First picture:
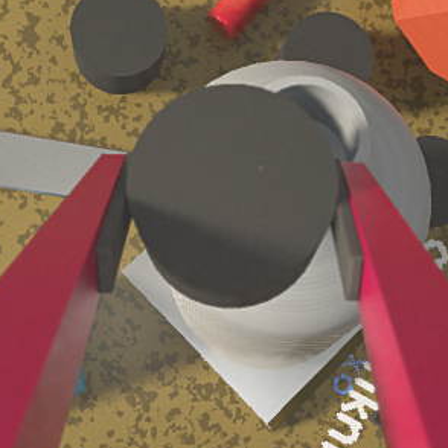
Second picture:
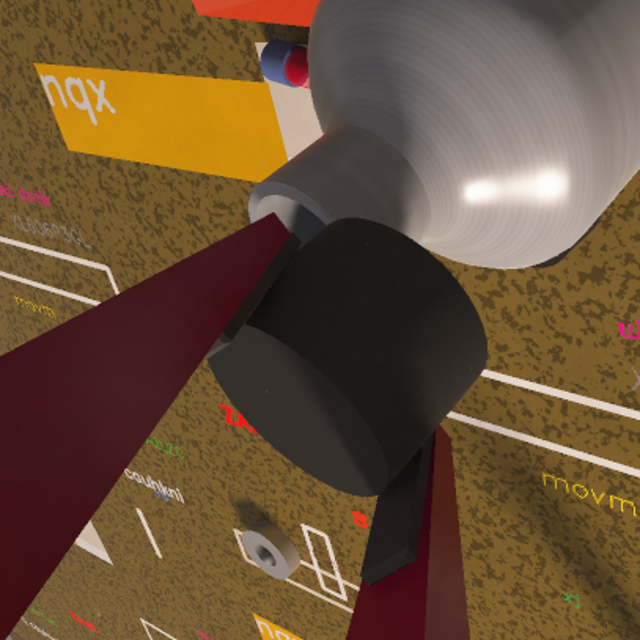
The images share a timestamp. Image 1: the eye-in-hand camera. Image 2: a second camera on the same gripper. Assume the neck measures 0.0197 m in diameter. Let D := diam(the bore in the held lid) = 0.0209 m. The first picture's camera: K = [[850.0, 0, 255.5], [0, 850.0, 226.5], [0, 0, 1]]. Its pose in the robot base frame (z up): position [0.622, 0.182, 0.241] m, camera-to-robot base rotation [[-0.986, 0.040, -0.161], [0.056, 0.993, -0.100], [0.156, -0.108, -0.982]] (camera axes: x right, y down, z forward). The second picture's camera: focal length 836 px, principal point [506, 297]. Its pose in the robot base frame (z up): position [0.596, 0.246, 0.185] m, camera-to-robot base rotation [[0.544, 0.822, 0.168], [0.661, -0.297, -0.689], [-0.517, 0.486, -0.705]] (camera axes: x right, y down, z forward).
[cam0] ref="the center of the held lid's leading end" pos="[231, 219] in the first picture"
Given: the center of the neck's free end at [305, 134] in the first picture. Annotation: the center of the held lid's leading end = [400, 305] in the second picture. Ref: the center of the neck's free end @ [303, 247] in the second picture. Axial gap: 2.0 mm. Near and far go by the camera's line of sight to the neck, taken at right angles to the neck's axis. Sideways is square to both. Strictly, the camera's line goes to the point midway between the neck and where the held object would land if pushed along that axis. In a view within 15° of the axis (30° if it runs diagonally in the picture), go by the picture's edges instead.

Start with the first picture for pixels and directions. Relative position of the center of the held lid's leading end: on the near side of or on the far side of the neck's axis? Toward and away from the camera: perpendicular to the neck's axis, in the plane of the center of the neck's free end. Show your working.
The first picture: leading end at [231, 219], neck at [305, 134]
The second picture: leading end at [400, 305], neck at [303, 247]
Let g be the gap along the axis, d the offset away from the first picture's camera, and s the offset to the right in the first picture
s ≈ -8.5 mm
In the first picture it looks -14.3 mm out along the axis: 0.35 g + 0.93 d + 0.09 s = -14.3
In the second picture it looks -4.0 mm out along the axis: 0.88 g + 0.46 d - 0.14 s = -4.0
Solving: g = 2.1 mm, d = -15.4 mm
Final answer: Near side

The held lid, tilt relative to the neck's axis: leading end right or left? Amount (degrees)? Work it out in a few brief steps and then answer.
Leading end at [231, 219]
10 mm back along its center line: [232, 201]
If it were straight, that would be at [232, 201]
The difference has a component of 0.0 px left
At about 7.65 px/mm, that's 0.0 / 7.65 = 0.0 mm
Its back end leans asin(0.0 / 10) = 0° that way
Final answer: 0°
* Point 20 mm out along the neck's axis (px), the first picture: [320, 81]
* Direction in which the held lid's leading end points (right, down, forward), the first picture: [-0.04, 0.23, 0.97]
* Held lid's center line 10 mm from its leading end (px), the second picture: [346, 359]
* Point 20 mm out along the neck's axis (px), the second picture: [187, 346]
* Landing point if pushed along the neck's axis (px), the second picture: [410, 294]
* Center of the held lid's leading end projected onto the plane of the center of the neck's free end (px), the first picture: [231, 223]
